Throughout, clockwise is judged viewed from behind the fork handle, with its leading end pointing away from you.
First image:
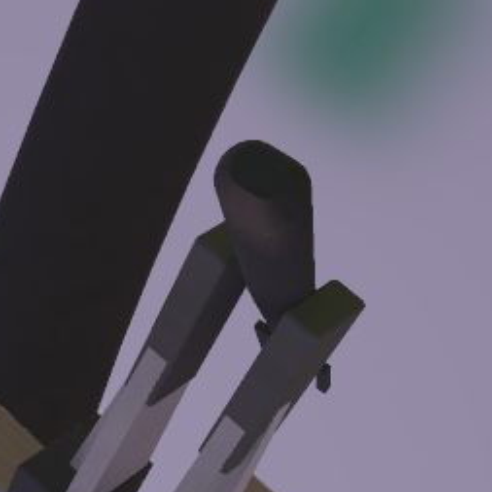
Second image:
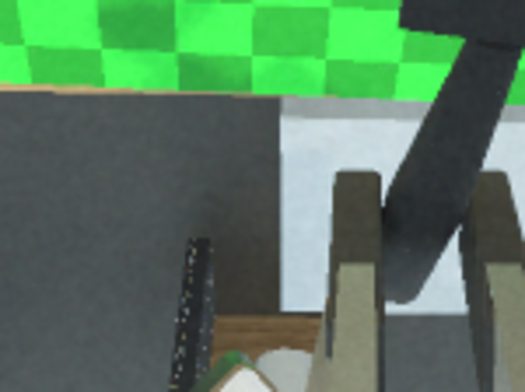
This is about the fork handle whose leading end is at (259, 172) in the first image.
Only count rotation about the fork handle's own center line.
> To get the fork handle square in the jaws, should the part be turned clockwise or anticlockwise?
Anticlockwise

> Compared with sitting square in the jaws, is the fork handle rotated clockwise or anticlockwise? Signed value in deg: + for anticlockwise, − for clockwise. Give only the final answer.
-6.7
